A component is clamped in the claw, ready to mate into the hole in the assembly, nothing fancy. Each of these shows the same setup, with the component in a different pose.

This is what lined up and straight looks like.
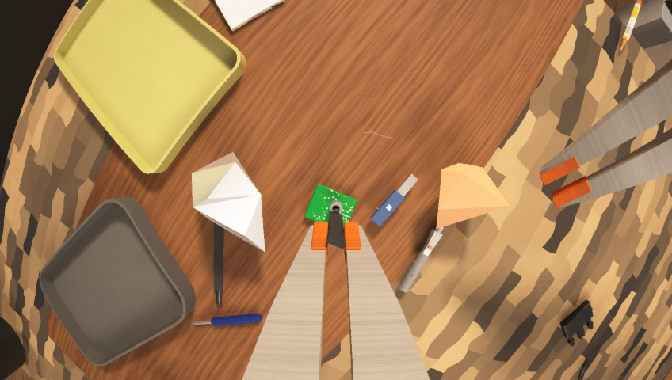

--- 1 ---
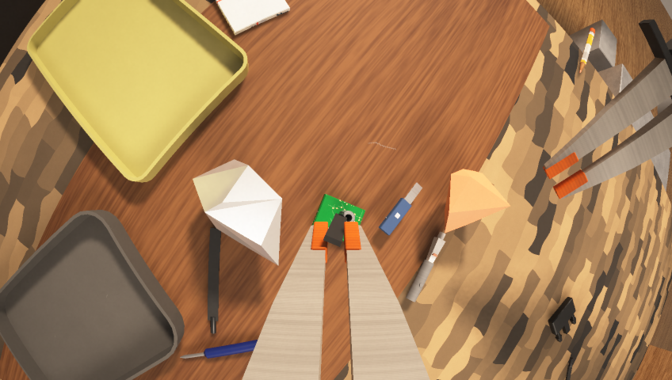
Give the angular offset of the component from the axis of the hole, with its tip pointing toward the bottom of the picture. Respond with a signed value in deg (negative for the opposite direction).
-5
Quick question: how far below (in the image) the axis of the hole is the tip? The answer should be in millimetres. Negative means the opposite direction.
-2.2
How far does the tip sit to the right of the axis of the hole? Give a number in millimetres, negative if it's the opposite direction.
-5.1
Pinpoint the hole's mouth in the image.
(348, 217)

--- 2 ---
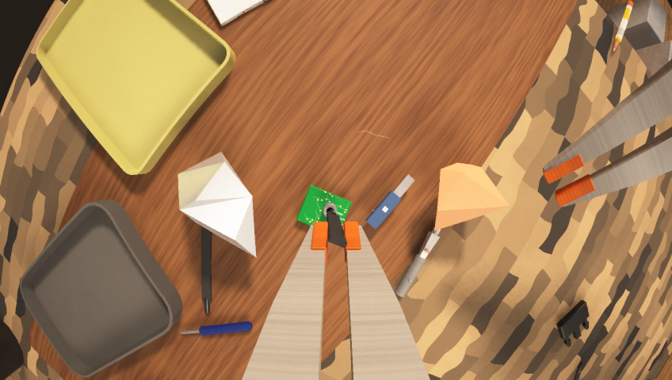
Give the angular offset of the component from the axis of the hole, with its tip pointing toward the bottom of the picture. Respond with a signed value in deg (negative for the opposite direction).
0
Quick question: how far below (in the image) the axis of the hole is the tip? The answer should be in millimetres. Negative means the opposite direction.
0.8
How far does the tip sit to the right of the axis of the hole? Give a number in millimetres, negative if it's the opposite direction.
1.2
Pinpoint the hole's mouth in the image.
(330, 211)

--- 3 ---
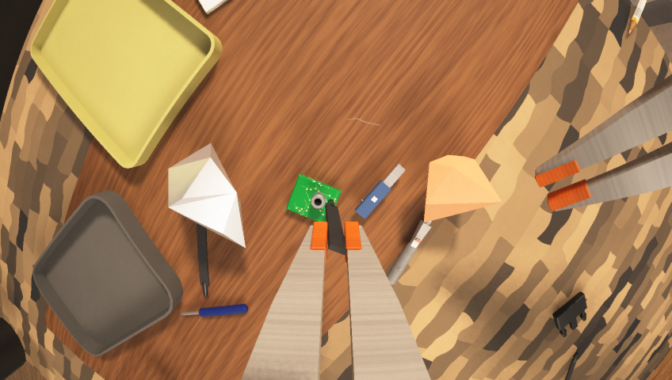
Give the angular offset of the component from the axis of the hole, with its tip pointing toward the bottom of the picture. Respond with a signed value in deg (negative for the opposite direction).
-1
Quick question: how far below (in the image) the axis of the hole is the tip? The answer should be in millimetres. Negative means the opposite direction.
-0.1
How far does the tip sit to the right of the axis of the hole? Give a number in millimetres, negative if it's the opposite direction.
8.4
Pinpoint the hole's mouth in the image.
(317, 202)

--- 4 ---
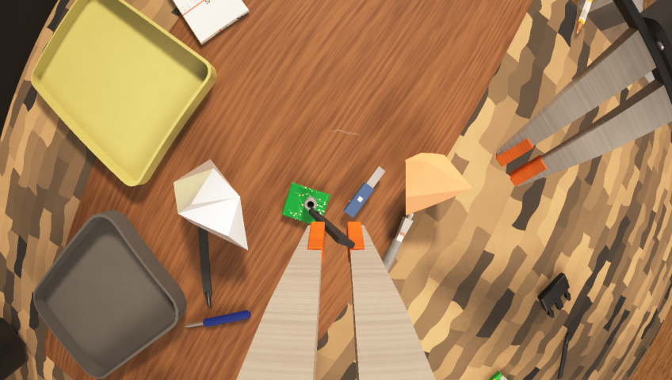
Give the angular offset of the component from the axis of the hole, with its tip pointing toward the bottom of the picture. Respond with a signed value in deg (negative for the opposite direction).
0
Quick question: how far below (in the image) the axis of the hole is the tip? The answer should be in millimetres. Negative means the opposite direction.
0.2
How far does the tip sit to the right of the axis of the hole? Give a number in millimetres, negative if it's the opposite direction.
1.1
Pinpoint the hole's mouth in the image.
(310, 204)

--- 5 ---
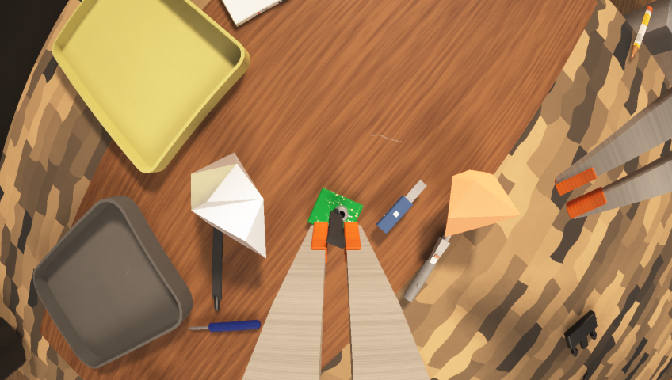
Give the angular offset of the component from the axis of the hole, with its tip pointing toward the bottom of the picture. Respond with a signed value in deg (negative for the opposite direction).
0
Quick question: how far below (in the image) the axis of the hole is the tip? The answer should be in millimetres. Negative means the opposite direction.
-2.1
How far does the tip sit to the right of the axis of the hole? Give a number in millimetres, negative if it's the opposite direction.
-3.4
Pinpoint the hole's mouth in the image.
(341, 214)

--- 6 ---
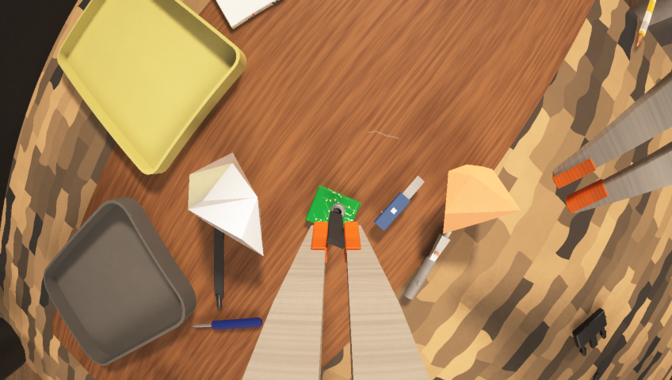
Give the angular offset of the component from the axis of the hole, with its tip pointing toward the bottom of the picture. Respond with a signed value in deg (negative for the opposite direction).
0
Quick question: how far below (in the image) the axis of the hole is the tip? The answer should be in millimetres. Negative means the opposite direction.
-0.5
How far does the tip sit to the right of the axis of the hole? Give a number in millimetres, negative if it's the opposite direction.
-1.1
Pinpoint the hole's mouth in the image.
(337, 212)

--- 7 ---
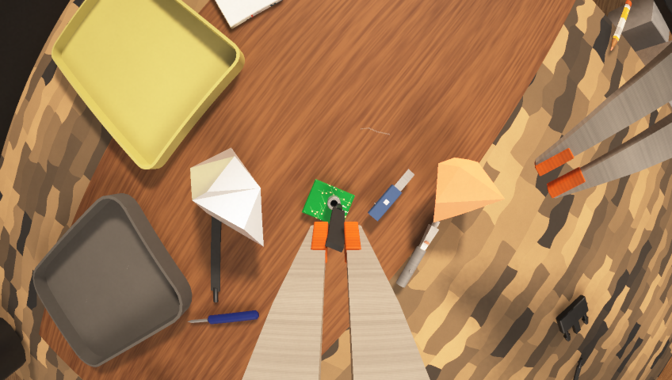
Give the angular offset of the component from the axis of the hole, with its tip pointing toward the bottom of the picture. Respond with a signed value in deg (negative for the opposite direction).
-4
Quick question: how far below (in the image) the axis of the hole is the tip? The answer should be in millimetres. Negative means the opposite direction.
0.5
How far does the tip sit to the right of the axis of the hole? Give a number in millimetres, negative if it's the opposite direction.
2.8
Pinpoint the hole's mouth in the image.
(334, 203)
